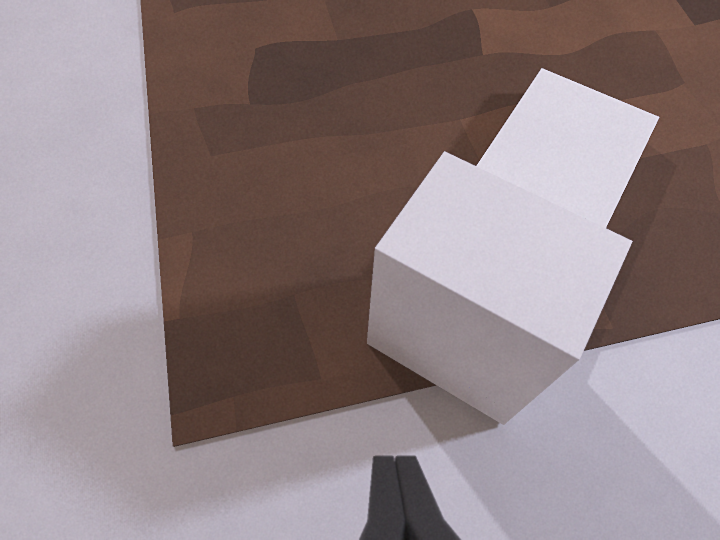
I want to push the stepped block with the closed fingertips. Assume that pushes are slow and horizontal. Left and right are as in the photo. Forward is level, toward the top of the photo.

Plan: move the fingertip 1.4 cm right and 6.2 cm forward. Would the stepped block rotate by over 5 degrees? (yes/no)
yes

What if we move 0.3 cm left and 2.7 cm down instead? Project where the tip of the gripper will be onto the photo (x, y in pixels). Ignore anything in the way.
(373, 502)

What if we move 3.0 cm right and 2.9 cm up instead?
(582, 472)

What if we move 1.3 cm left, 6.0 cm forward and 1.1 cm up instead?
(339, 231)

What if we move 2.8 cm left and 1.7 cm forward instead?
(273, 410)

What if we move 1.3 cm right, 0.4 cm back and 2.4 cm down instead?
(438, 520)

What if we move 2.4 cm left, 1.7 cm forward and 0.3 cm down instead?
(291, 414)

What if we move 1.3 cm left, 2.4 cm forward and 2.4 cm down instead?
(338, 406)

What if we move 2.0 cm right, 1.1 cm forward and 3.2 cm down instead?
(455, 463)
